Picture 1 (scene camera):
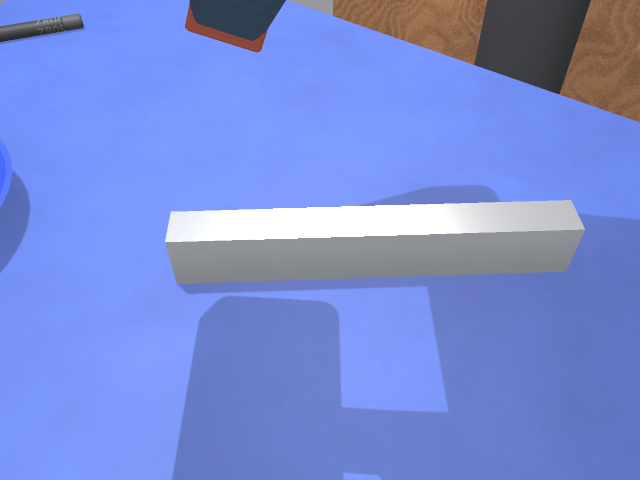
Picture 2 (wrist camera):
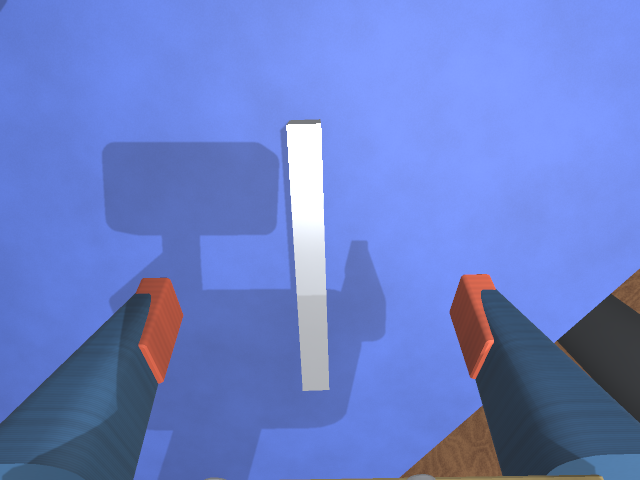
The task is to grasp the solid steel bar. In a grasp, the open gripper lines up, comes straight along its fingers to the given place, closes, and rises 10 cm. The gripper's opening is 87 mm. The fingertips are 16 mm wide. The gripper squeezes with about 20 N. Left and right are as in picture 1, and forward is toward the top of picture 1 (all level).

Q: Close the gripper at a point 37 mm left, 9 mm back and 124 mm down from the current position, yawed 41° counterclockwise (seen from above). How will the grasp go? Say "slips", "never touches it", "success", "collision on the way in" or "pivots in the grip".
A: pivots in the grip

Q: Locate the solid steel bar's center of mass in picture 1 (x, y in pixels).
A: (372, 242)
